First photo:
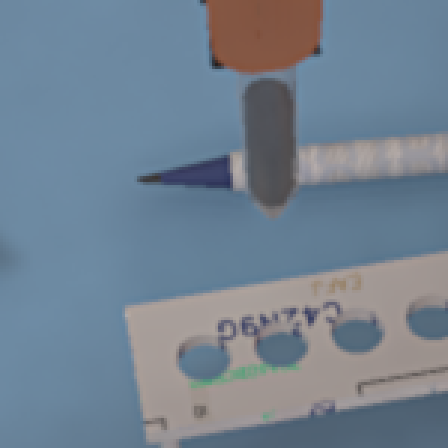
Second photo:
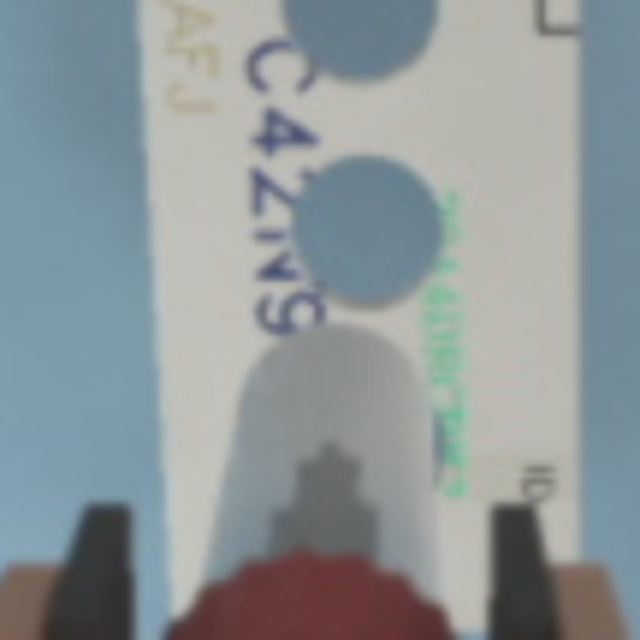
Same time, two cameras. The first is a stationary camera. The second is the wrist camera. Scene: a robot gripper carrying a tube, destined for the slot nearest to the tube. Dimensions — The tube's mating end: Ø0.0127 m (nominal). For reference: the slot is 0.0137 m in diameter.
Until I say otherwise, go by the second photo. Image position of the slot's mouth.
[365, 233]
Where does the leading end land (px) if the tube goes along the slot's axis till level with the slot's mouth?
[347, 236]
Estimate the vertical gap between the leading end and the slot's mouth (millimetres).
53.8 mm
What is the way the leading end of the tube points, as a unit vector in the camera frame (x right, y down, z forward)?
[0.00, -0.35, 0.94]
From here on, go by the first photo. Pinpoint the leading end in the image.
[273, 213]
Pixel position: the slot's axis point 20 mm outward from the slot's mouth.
[278, 299]
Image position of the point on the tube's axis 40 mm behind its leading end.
[267, 108]
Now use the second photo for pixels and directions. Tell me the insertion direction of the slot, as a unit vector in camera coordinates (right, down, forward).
[0.00, -0.35, 0.94]
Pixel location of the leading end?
[336, 378]
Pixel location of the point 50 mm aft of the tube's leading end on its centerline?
[321, 600]
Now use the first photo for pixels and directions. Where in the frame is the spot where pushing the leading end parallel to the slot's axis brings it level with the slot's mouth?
[279, 338]
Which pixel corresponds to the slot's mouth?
[281, 344]
